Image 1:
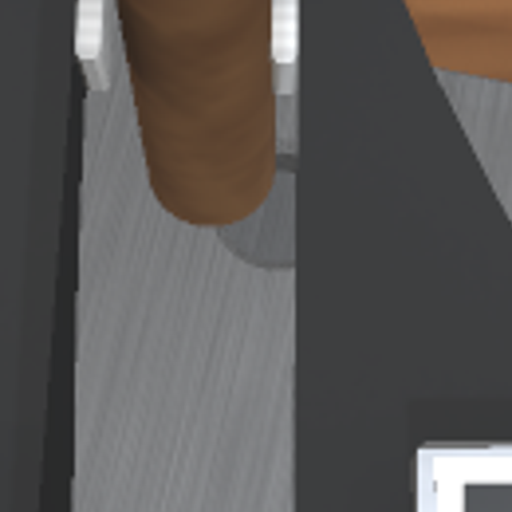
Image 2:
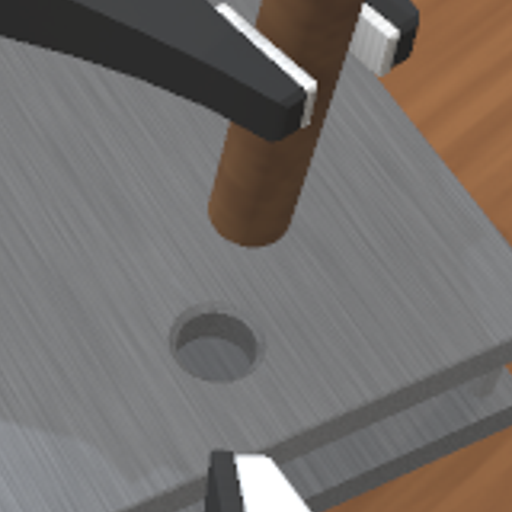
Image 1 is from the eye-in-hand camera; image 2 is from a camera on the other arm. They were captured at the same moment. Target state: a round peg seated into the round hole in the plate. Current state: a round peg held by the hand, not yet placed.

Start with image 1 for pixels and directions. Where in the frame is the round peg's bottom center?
(211,167)
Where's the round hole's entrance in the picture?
(278,203)
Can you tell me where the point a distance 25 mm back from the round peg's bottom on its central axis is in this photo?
(199,40)
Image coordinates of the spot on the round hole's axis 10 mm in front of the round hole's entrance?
(277,173)
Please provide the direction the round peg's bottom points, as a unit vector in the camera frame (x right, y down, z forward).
[-0.02, 0.51, 0.86]
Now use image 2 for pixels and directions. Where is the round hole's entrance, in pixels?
(217,341)
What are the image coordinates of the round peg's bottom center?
(249,212)
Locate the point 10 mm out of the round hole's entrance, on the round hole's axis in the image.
(225,301)
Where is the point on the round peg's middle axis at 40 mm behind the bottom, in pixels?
(307,18)
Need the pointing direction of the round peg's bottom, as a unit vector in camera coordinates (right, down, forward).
[-0.06, 0.49, 0.87]
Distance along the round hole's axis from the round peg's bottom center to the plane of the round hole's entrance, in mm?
22.0 mm
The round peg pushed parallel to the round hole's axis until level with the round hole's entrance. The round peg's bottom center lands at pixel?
(231,306)
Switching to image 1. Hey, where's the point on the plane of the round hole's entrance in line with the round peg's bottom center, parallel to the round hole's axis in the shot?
(221,234)
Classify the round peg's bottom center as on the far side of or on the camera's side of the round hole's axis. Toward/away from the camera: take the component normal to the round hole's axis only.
camera's side
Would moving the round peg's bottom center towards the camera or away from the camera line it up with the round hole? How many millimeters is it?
away, 2.7 mm
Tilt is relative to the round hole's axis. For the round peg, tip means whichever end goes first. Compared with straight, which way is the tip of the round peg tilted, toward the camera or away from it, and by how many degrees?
Toward the camera, 4°
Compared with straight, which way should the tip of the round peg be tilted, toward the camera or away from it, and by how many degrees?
Away from the camera, 4°
